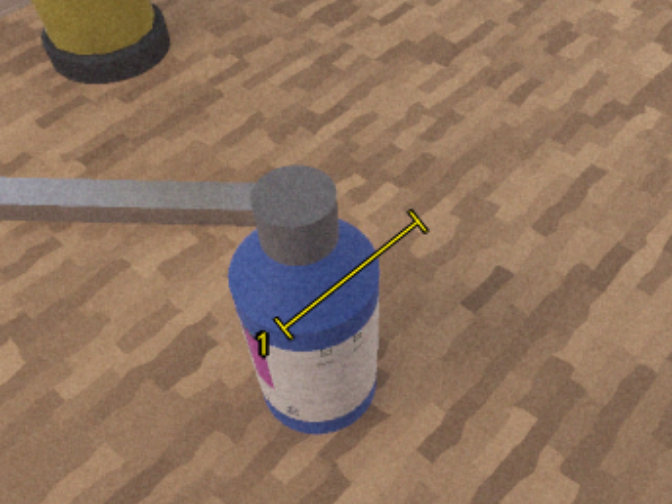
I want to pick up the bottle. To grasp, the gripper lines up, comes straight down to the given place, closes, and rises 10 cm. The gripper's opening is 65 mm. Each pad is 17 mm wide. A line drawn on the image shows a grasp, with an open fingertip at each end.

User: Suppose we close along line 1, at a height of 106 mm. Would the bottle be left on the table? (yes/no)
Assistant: yes
